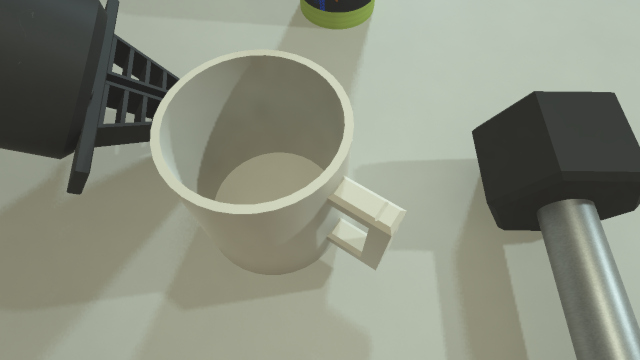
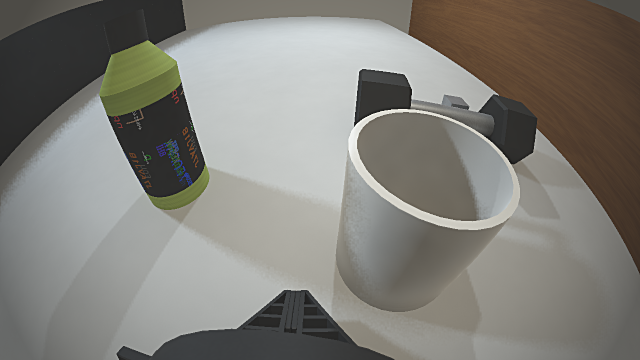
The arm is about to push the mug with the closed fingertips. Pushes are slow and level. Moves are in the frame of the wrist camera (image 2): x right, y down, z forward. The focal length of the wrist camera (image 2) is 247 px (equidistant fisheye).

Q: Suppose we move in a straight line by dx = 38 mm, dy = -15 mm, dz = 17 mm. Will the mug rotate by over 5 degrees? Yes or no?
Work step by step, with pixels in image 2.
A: The push goes from (296, 303) to (365, 265).
In image 2, it goes mostly right.
The center of mass is at (415, 216). Projected to the push's height, it's at (403, 240).
The push's line passes through the center of mass.
Pushing right, through the center of mass, slides it with almost no turn.
Answer: No
